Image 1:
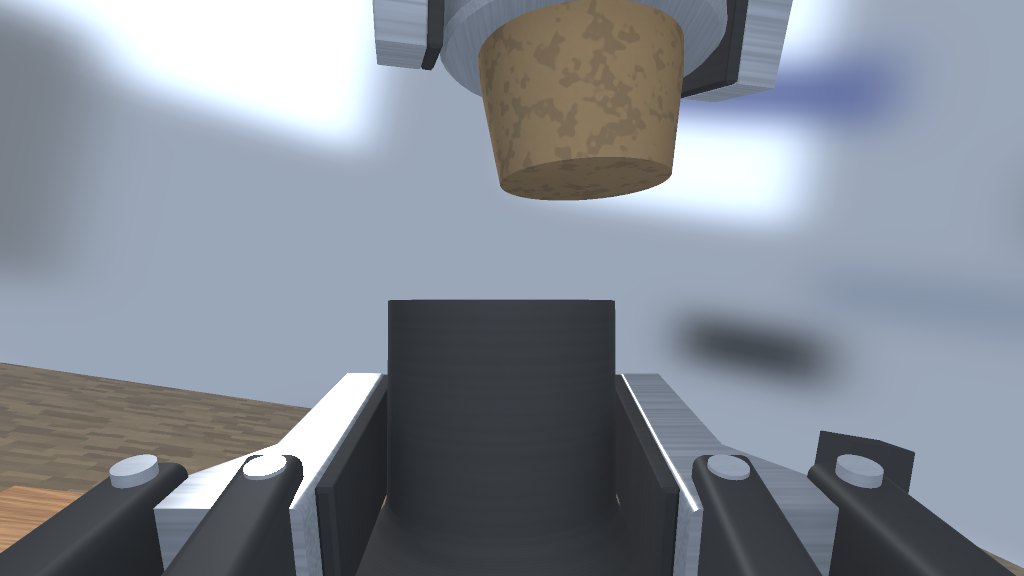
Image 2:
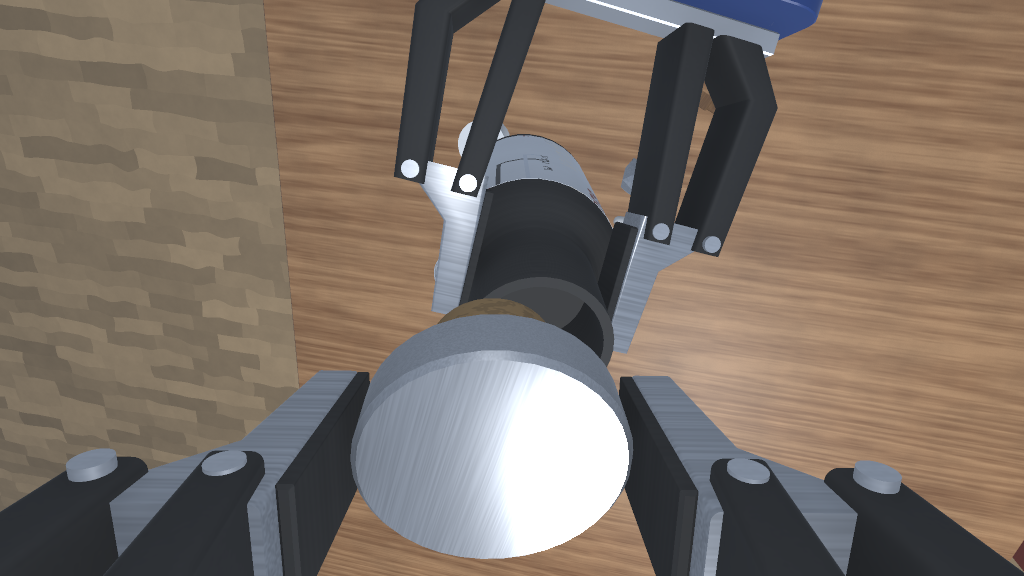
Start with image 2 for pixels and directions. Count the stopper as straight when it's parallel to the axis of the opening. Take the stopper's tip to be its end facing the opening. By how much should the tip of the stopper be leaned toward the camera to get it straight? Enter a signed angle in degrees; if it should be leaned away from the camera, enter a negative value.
-1.7°
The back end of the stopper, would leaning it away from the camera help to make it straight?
No
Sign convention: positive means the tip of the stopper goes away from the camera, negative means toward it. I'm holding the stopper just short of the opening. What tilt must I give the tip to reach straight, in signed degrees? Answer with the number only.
1.7
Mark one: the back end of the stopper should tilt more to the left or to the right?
left
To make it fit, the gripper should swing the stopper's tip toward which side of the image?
Right
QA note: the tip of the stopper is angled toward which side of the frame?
Left
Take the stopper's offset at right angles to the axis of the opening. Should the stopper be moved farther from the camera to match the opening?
Yes
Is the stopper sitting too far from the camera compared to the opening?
No
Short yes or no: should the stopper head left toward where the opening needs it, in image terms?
No
